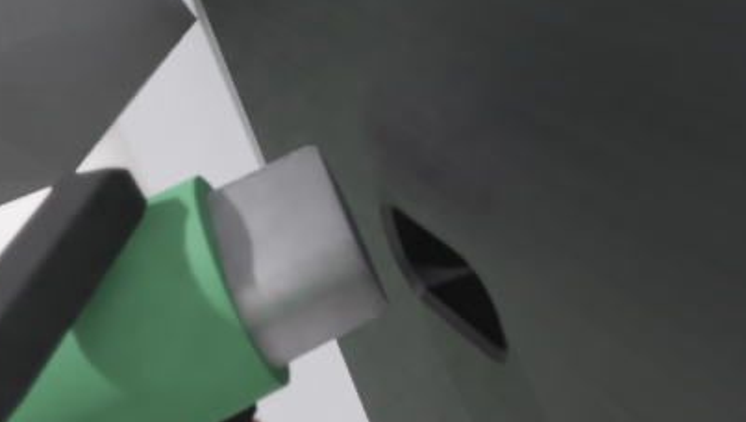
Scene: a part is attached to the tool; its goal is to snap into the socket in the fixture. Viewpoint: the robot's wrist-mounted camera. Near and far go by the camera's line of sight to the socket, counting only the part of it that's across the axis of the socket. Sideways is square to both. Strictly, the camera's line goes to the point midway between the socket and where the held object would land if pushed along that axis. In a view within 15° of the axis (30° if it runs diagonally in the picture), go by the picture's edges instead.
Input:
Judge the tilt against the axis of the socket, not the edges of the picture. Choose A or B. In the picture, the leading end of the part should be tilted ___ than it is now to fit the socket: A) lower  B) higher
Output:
B

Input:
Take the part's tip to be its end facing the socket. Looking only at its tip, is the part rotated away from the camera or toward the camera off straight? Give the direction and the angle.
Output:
Toward the camera, 17°

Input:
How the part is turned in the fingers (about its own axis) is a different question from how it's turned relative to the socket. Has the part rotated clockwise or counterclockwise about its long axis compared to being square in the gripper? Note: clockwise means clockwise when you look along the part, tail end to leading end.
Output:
Clockwise

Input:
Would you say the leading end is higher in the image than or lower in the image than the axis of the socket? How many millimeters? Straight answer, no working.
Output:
Higher, 7.5 mm

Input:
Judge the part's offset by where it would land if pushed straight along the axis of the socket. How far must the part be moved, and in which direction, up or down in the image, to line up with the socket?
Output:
7.5 mm down

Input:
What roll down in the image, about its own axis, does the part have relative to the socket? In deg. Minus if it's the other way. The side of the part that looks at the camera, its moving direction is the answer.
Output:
8
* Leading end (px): (352, 223)
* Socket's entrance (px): (440, 280)
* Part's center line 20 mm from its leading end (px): (91, 351)
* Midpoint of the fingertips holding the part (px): (177, 284)
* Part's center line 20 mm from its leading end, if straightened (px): (87, 374)
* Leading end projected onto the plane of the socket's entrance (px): (400, 195)
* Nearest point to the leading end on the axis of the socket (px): (393, 309)
